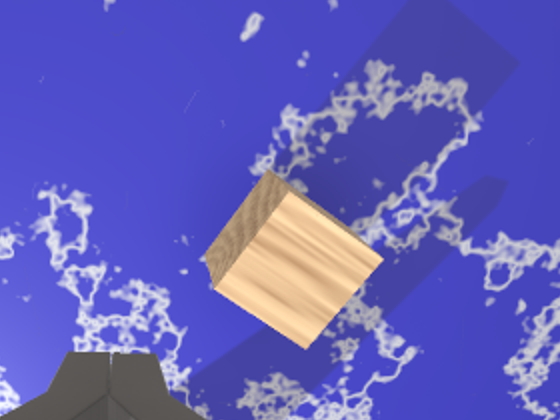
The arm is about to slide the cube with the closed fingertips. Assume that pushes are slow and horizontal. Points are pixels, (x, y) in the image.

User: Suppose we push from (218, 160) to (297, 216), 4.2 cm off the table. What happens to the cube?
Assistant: It slides, and turns clockwise by about 30° (seen from above).
